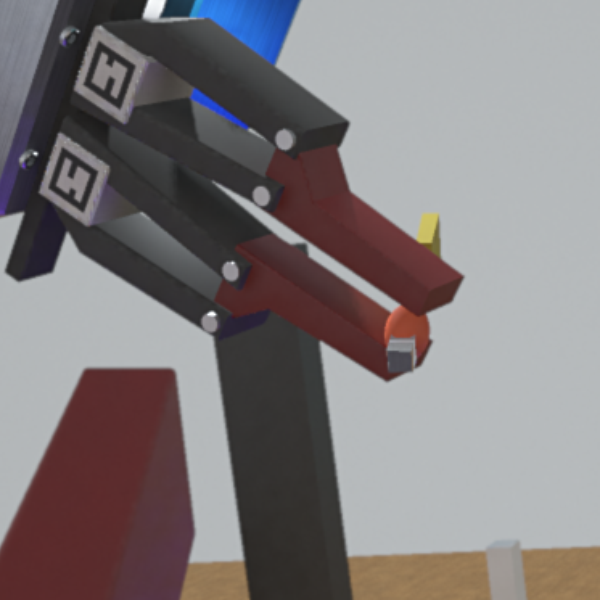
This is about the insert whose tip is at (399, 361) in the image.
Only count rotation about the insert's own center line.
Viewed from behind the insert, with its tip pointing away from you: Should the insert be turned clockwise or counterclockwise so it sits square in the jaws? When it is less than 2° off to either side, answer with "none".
counterclockwise
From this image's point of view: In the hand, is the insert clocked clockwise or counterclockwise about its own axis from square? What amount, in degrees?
counterclockwise, 26°
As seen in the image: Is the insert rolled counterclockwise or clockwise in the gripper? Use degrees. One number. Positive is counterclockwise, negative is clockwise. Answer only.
26
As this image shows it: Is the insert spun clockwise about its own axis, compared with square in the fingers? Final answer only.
no
